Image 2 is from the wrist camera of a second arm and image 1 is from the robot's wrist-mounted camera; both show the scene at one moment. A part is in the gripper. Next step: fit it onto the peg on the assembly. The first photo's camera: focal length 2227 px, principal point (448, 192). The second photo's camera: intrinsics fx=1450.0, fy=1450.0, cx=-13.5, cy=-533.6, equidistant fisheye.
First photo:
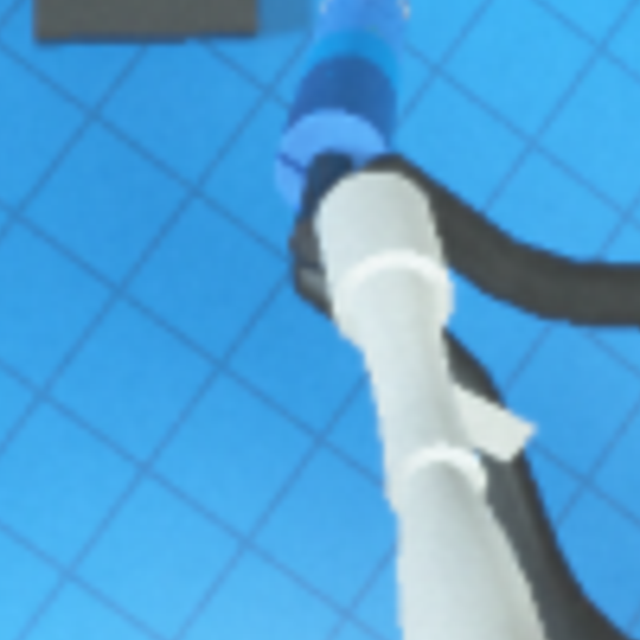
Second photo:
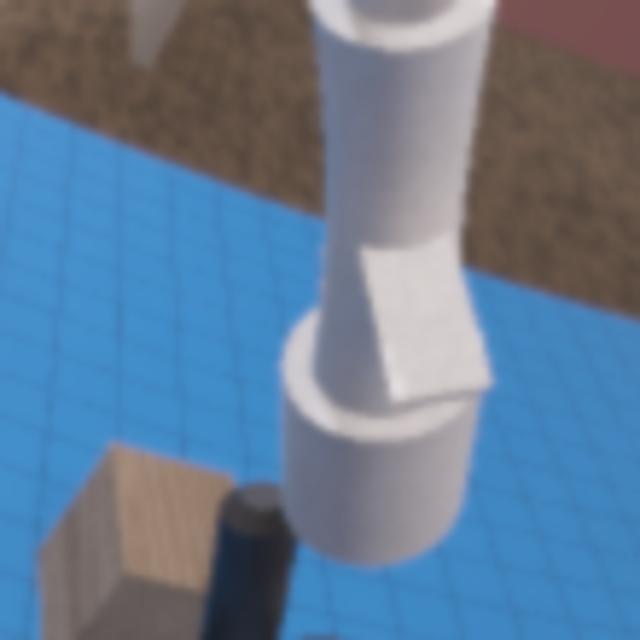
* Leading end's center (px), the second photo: (372, 495)

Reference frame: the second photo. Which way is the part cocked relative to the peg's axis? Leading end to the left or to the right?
Right

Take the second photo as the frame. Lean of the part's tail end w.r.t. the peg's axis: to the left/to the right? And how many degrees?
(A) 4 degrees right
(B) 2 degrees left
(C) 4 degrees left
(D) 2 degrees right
C
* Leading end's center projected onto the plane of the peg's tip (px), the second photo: (368, 515)
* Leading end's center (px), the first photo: (373, 218)
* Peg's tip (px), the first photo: (315, 249)
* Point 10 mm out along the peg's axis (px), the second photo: (280, 378)
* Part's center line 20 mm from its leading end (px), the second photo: (387, 309)
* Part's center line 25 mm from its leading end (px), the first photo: (407, 362)
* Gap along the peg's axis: 0.18 cm
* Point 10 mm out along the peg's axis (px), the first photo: (309, 277)
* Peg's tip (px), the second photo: (263, 494)

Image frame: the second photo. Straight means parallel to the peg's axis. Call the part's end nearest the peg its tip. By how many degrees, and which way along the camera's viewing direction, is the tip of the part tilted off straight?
18° away from the camera

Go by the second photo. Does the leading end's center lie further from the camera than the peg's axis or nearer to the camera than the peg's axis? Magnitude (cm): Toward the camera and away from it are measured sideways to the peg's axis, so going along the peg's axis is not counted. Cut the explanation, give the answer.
0.10 cm nearer

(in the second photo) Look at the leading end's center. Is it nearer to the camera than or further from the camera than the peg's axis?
Nearer
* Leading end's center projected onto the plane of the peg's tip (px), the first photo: (373, 214)
